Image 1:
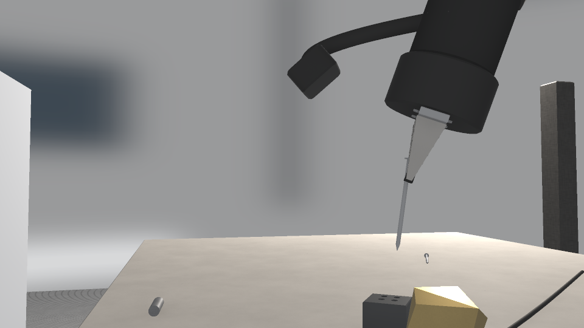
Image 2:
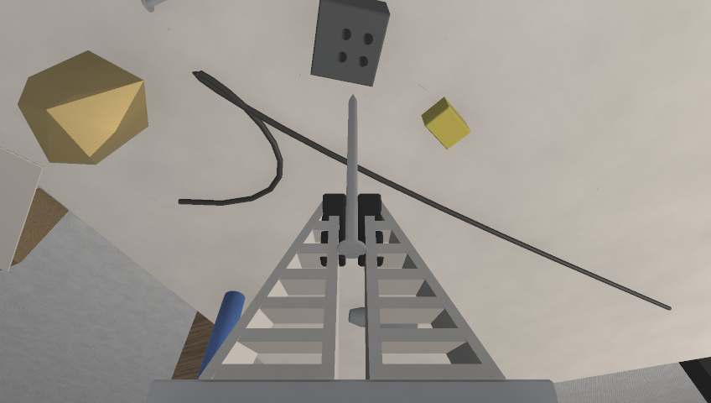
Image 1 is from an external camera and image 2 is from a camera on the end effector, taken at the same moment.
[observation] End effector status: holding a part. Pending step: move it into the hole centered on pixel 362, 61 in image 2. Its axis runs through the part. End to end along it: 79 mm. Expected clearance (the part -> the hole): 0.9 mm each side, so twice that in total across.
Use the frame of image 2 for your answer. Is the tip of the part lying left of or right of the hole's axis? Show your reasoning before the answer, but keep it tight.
Tip at [353, 94], hole at [362, 61]
Gap along the axis ≈ 40.4 mm
Pushed straight in, it lands at [352, 62]
Its miss has a component of 10.2 px left
Scale that way ≈ 1.97 px/mm
Offset = 10.2 / 1.97 = 5.2 mm
So: Left
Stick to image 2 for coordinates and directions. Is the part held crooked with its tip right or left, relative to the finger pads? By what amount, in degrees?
0 degrees
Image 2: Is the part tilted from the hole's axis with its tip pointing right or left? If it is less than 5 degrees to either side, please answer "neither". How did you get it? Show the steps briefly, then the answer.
Tip at [353, 94]
50 mm back along its center line: [352, 177]
If it were straight, that would be at [353, 159]
The difference has a component of 2.2 px left
At about 3.13 px/mm, that's 2.2 / 3.13 = 0.7 mm
Its back end leans asin(0.7 / 50) = 1° that way, so its tip points right
So: neither
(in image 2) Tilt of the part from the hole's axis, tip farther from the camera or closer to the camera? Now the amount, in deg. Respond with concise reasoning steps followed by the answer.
Tip at [353, 94]
50 mm back along its center line: [352, 177]
If it were straight, that would be at [353, 159]
The difference has a component of 18.0 px farther from the camera
At about 2.6 px/mm, that's 18.0 / 2.6 = 6.9 mm
Its back end leans asin(6.9 / 50) = 8° that way, so its tip points closer to the camera
So: 8 degrees closer
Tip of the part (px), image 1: [397, 250]
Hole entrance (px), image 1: [396, 297]
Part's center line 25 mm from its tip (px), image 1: [400, 221]
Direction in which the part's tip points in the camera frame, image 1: [-0.13, 0.99, -0.01]
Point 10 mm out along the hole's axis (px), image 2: [363, 68]
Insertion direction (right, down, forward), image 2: [0.00, -0.64, 0.77]
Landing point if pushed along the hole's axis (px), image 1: [397, 298]
